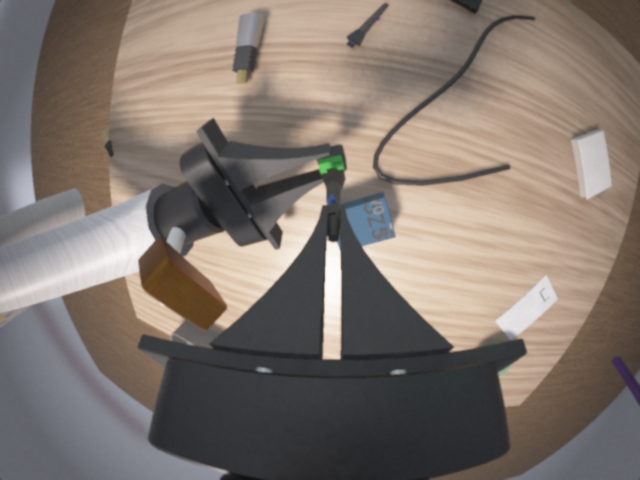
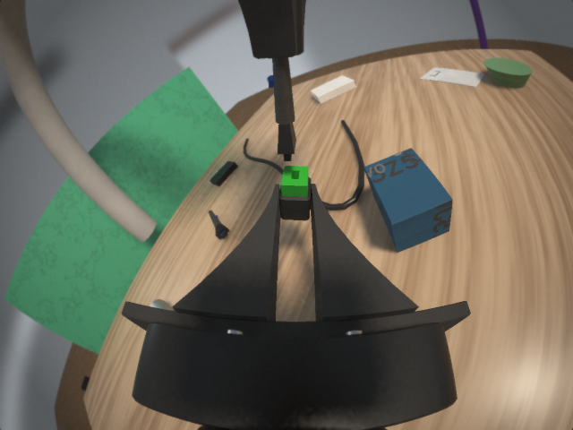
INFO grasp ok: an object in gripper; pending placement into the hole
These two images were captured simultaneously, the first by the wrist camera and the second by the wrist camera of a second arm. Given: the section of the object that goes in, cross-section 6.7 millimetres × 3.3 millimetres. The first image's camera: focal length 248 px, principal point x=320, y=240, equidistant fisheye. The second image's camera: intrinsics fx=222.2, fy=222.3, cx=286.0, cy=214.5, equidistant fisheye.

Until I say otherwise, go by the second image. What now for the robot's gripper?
Shift the object 3 mm to the right and 2 mm nearer to the camera. Then guide it straight in.
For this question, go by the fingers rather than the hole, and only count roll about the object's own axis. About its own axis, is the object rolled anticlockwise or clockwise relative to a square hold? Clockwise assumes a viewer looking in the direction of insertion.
Anticlockwise
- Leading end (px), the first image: x=333, y=171
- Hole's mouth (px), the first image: x=331, y=170
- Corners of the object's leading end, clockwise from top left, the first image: x=327, y=170, x=338, y=168, x=339, y=172, x=329, y=174
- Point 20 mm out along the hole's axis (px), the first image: x=331, y=186
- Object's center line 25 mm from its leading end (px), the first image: x=333, y=193
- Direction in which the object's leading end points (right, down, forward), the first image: [0.04, -0.70, 0.71]
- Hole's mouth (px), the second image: x=295, y=174
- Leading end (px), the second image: x=288, y=157
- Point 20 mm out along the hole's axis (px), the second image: x=294, y=138
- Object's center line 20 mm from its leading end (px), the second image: x=285, y=118
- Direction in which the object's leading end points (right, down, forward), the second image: [0.07, 0.70, 0.71]
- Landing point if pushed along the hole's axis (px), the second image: x=288, y=171
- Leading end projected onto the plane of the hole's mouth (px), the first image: x=333, y=165
